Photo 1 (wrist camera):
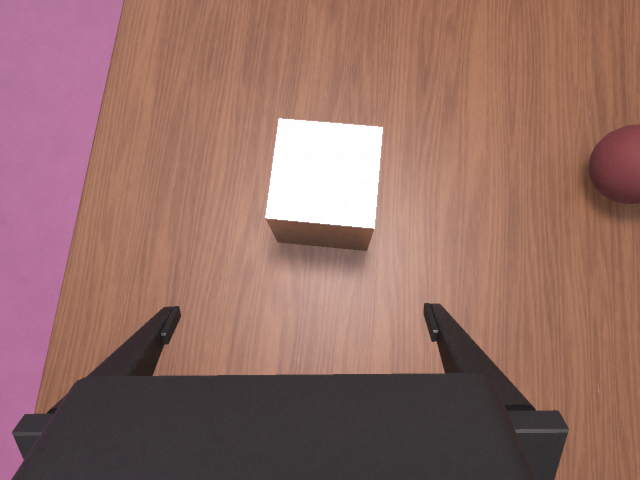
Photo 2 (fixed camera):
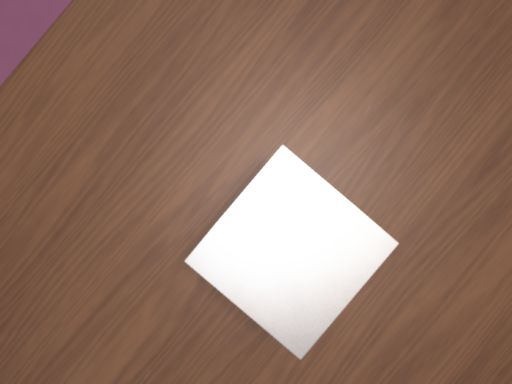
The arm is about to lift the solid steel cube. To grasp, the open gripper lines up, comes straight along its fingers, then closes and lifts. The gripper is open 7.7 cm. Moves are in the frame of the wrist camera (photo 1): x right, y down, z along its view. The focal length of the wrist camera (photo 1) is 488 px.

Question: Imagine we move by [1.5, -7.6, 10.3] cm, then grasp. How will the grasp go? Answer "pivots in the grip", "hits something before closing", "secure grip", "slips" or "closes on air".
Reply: closes on air

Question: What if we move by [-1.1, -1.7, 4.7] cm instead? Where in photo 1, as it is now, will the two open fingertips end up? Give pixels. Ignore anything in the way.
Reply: [185, 254] and [371, 251]

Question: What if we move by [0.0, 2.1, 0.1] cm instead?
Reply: [181, 375] and [422, 373]

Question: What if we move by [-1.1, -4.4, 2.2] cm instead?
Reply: [167, 181] and [380, 177]

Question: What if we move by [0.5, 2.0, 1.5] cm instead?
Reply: [206, 361] and [428, 359]

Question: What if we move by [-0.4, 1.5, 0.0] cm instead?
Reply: [167, 357] and [410, 354]

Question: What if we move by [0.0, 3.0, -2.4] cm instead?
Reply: [155, 434] and [442, 432]

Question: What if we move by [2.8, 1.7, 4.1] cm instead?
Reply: [279, 338] and [472, 336]
